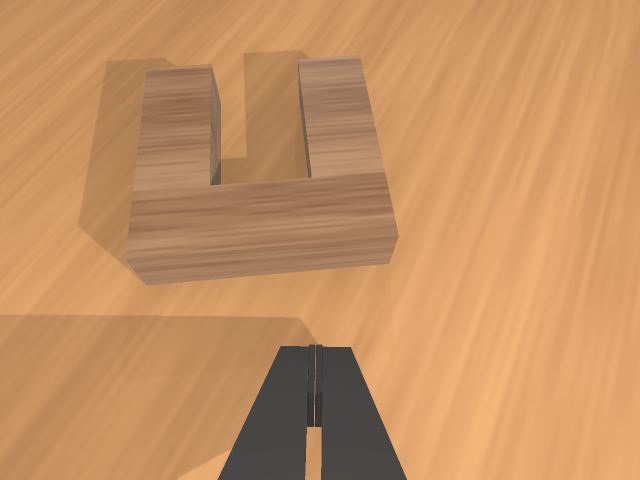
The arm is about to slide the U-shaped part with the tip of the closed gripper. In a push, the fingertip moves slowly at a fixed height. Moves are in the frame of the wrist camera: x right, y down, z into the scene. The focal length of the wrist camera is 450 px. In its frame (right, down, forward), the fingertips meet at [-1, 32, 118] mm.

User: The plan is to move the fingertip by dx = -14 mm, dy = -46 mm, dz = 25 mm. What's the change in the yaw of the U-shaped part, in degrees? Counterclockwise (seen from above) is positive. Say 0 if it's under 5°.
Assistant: 0

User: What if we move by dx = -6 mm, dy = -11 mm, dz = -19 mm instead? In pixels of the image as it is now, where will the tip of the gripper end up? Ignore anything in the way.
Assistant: [287, 332]
